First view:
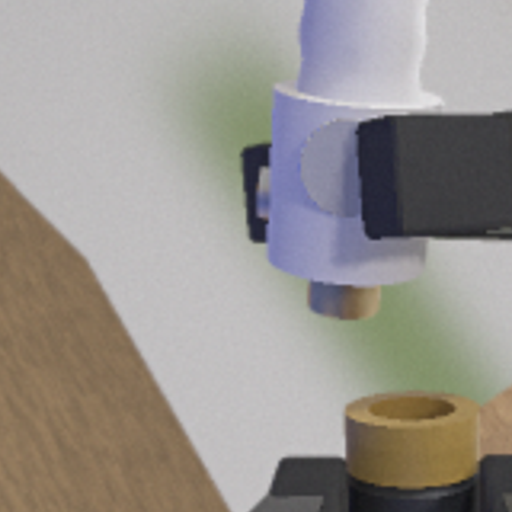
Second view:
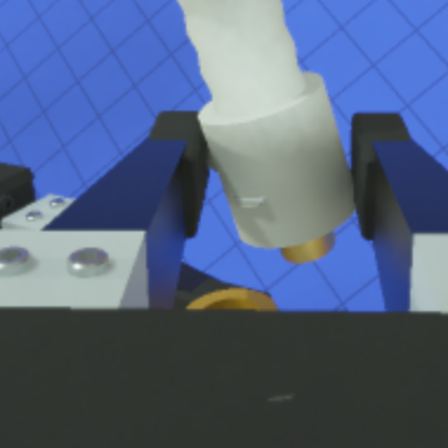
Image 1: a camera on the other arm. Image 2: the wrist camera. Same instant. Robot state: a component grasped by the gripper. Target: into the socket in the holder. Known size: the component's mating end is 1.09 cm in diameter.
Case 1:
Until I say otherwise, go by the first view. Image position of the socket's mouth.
(412, 408)
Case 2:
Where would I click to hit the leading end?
(342, 307)
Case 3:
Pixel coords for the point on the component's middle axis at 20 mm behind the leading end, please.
(352, 175)
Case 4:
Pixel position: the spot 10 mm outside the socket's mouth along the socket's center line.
(411, 338)
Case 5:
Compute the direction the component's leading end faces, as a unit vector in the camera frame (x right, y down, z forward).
[-0.09, 0.91, 0.41]
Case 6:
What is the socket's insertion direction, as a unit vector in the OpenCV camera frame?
[0.01, 0.97, 0.26]
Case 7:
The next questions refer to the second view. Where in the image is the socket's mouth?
(228, 315)
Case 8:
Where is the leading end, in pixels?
(309, 248)
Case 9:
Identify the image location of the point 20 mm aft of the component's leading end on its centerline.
(278, 154)
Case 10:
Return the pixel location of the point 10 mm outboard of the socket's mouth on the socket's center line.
(222, 269)
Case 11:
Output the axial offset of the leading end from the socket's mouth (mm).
12
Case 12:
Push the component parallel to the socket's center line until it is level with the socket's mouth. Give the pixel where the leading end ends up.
(314, 304)
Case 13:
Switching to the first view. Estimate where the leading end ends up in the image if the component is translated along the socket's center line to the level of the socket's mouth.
(345, 385)
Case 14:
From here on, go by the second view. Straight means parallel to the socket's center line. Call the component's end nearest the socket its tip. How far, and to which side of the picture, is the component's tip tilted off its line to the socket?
11° to the right
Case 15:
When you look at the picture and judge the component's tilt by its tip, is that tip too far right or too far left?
The tip is too far right.
